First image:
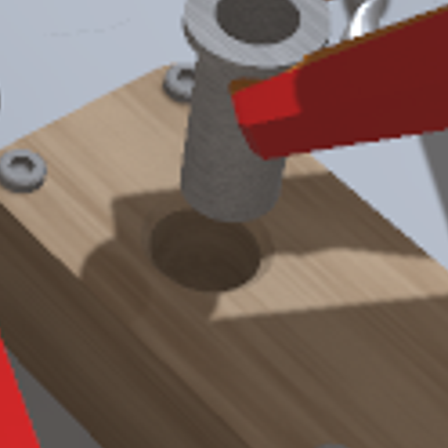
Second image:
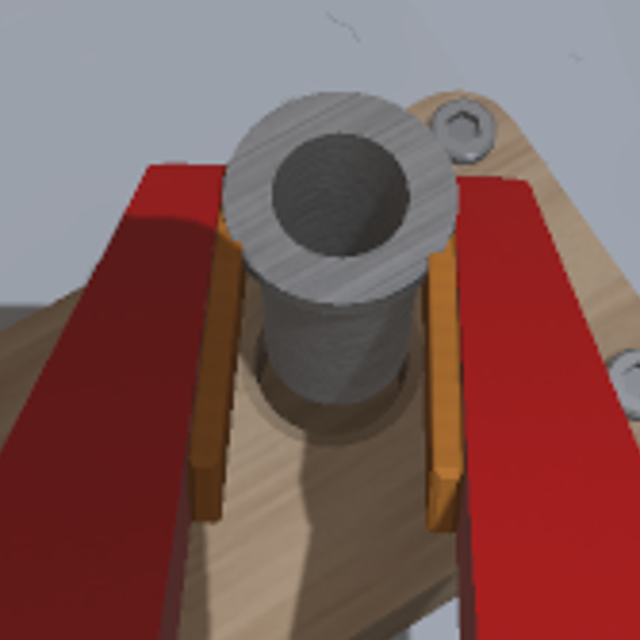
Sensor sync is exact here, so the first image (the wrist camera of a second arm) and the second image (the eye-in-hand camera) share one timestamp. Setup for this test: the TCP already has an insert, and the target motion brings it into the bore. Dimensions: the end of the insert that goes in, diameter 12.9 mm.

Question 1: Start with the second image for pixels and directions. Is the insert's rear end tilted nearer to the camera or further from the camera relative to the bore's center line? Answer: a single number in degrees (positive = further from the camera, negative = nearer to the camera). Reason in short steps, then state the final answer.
If it were straight, the insert would be seen about 17° from end-on
It's seen about 21° from end-on
Its rear end leans 21 - 17 = 4° further from the camera, so its lower end points nearer to the camera
So: 4
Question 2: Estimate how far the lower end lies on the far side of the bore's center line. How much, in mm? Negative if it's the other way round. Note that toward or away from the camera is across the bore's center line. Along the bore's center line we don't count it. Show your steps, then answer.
The second image: lower end at (336, 336), bore at (331, 355)
The first image: lower end at (229, 185), bore at (206, 242)
Let g be the gap along the axis, d the offset away from the second image's camera, and s the offset to the right in the second image
s ≈ 0.5 mm
In the second image it looks 1.7 mm out along the axis: 0.28 g + 0.96 d = 1.7
In the first image it looks 7.8 mm out along the axis: 0.69 g - 0.24 d + 0.69 s = 7.8
Solving: g = 10.4 mm, d = -1.3 mm
So: -1.3
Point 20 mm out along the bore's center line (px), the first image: (233, 136)
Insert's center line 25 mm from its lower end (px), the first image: (252, 43)
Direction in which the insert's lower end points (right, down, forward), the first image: [0.03, 0.68, 0.73]
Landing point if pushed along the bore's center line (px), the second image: (335, 368)
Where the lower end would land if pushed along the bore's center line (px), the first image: (216, 239)
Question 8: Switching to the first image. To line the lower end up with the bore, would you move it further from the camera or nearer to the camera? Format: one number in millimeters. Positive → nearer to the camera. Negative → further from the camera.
0.9
